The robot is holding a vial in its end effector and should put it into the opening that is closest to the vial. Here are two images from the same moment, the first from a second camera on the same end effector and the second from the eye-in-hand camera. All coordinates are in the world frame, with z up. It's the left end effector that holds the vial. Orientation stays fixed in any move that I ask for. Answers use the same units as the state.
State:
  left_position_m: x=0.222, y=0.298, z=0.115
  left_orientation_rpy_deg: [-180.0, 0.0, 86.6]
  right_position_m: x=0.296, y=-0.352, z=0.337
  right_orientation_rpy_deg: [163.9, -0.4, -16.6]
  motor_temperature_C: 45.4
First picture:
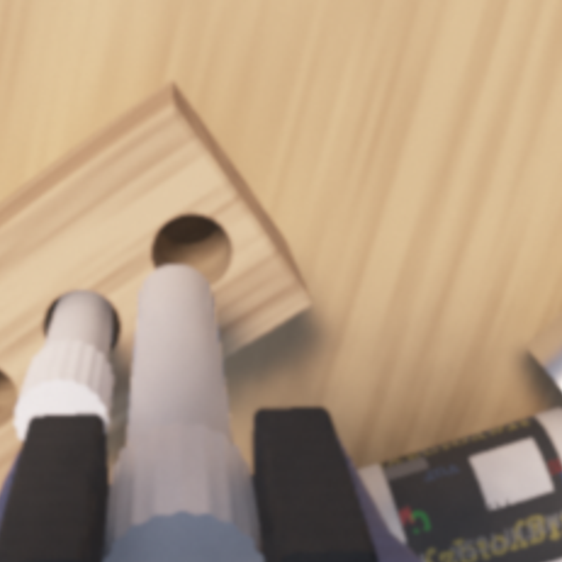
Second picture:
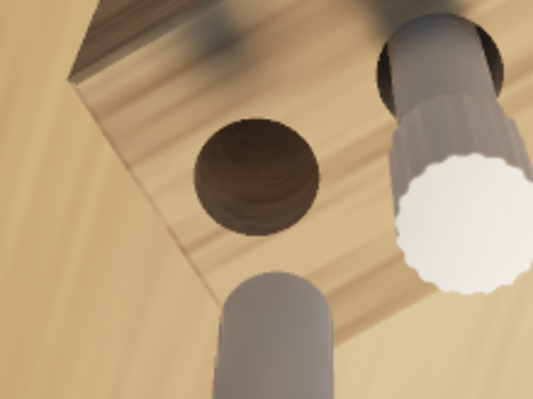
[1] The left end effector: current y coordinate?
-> 0.298 m
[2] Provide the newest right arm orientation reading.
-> [163.9, -0.4, -16.6]
